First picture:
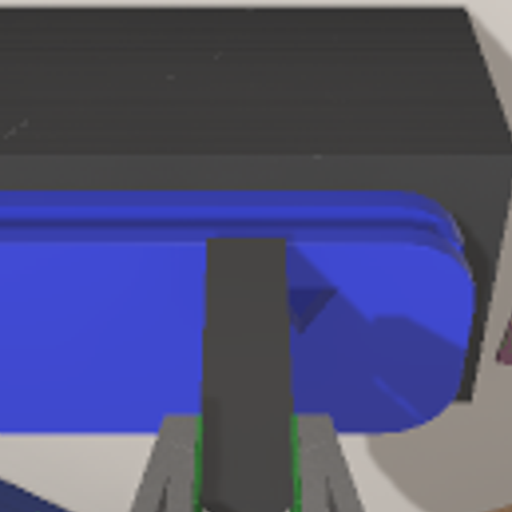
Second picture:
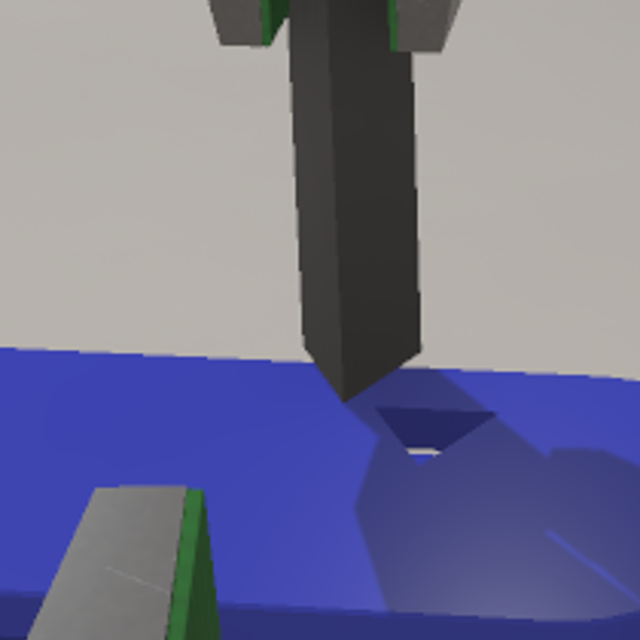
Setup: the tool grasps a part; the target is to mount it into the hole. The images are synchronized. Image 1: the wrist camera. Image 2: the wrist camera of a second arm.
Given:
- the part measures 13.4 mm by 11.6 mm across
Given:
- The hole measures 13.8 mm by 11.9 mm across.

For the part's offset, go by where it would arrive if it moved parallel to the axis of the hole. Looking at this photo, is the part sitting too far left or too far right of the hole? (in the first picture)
It's sitting too far left.
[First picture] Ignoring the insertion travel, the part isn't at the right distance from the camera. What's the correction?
Move it farther from the camera.
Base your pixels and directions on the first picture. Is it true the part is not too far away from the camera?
Yes
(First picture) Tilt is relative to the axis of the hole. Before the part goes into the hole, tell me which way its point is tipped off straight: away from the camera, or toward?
Toward
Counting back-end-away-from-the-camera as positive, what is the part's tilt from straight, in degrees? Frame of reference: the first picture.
2 degrees
